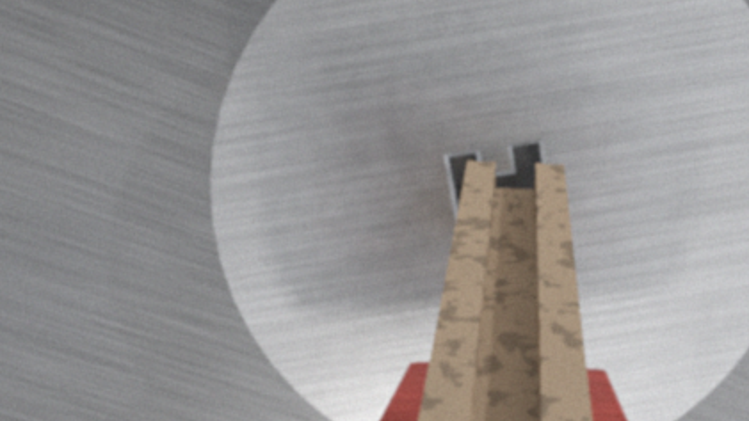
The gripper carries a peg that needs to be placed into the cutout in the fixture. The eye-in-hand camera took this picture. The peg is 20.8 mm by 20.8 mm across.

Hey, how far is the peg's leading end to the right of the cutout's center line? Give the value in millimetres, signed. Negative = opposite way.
2.4
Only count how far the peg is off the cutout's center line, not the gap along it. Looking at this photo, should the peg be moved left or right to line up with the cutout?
It should be moved left.
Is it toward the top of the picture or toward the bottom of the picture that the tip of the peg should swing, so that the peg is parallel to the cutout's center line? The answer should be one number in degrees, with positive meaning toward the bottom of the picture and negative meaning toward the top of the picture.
13
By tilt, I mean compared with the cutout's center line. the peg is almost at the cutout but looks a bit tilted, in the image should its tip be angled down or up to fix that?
its tip should be angled down.
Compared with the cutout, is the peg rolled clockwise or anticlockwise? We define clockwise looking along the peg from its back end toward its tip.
Clockwise
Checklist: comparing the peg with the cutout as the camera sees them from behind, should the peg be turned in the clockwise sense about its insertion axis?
No
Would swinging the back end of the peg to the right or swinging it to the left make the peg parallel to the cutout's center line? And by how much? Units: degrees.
5° right
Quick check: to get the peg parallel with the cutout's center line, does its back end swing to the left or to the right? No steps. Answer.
Right
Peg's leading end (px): (514, 205)
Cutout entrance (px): (501, 195)
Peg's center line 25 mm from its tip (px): (512, 258)
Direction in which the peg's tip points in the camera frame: [0.03, -0.51, 0.86]
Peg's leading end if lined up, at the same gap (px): (503, 202)
